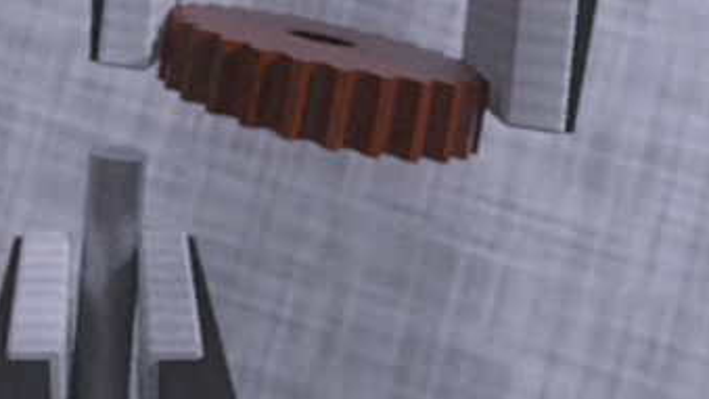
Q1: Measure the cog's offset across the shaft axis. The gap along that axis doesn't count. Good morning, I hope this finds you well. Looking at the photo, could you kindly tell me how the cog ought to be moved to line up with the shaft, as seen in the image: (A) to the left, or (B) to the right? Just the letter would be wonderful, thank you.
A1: A

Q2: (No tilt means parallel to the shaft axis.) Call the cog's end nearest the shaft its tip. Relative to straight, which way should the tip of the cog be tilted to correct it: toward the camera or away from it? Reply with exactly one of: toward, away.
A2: toward

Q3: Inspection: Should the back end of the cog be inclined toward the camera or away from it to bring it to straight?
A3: The back end should be inclined 3° away from the camera.

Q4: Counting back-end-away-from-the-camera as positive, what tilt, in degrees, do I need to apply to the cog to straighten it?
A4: 3 degrees

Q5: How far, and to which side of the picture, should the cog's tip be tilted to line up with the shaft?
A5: 6° to the right

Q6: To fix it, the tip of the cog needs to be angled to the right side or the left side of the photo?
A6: It needs to be angled to the right side.

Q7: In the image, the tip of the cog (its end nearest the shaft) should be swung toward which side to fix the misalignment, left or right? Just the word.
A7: right

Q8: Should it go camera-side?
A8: No.
